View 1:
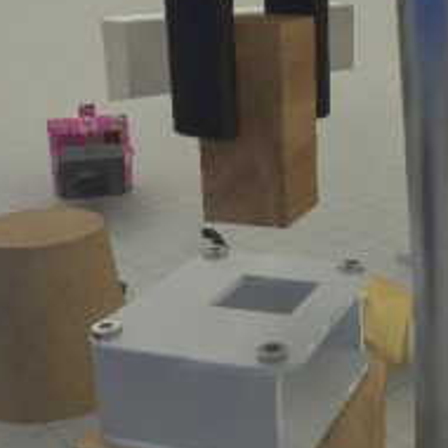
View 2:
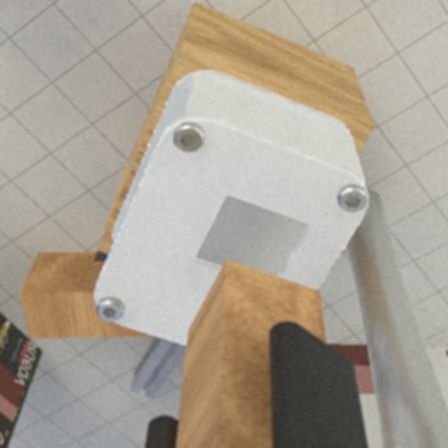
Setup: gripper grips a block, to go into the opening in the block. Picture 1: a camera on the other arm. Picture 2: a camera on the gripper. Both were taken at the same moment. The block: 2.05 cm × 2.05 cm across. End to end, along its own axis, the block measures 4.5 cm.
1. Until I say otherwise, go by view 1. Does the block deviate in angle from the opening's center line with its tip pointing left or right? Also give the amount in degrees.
Left, 0.1°

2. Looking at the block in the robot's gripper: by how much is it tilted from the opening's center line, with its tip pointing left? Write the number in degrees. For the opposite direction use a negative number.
+0.1

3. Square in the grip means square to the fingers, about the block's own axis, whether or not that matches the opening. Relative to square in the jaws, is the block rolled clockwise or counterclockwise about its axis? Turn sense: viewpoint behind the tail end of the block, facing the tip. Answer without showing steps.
Counterclockwise

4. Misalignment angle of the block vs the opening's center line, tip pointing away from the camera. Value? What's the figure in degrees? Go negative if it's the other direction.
-0.2
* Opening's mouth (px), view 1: (265, 293)
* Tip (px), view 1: (262, 213)
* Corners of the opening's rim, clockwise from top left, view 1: (205, 305), (243, 274), (320, 282), (289, 315)
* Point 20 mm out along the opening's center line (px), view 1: (261, 215)
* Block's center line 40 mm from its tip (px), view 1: (255, 41)
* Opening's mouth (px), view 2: (251, 244)
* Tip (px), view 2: (252, 309)
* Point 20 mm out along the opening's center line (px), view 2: (251, 307)
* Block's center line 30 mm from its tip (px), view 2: (253, 446)
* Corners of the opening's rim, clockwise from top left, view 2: (227, 194), (311, 225), (273, 289), (192, 262)
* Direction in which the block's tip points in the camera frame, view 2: [-0.01, -0.43, 0.90]
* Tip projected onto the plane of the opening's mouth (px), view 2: (252, 244)
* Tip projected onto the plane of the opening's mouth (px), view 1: (266, 293)

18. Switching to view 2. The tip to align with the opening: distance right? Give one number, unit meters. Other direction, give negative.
0.000
